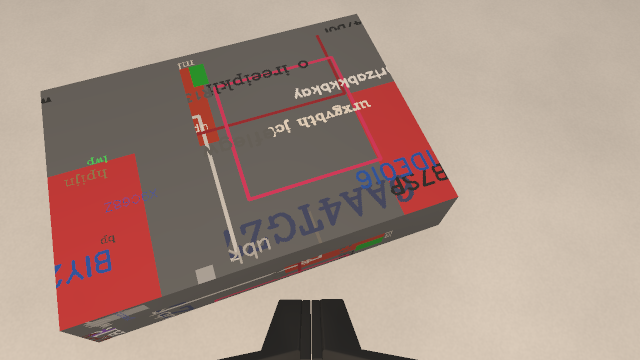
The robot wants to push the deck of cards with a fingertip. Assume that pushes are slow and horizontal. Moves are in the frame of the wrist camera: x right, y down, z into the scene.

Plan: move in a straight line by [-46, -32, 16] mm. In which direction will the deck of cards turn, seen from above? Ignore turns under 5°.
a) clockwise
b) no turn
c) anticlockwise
a

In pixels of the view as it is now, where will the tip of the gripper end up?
[147, 189]
